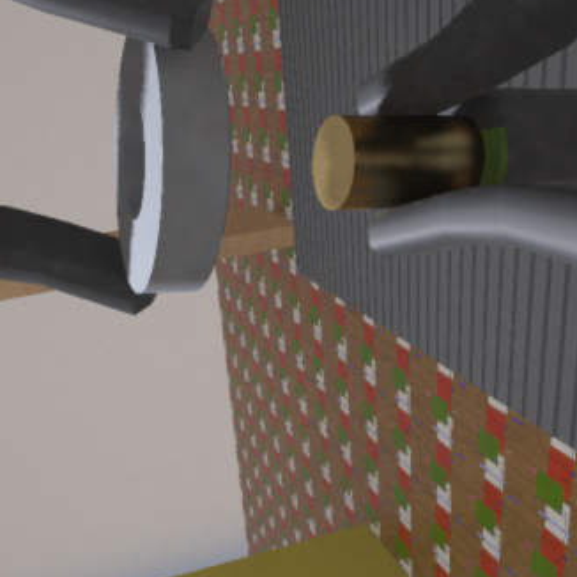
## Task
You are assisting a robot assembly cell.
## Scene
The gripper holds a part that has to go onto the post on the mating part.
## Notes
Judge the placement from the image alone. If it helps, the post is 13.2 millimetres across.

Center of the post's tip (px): (332, 163)
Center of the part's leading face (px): (192, 162)
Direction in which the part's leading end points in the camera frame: [0.97, -0.04, 0.26]
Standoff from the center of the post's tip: 19.5 mm
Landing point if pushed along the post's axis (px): (320, 160)

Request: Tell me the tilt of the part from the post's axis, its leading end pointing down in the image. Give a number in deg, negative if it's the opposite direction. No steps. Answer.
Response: 1.9

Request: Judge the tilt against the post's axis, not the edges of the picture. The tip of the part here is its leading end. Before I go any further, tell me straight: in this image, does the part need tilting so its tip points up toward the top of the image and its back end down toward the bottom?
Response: Yes

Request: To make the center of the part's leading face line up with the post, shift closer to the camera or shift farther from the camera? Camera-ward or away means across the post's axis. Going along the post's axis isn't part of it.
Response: Closer

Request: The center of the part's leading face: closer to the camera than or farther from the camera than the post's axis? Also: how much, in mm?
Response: Farther, 4.0 mm
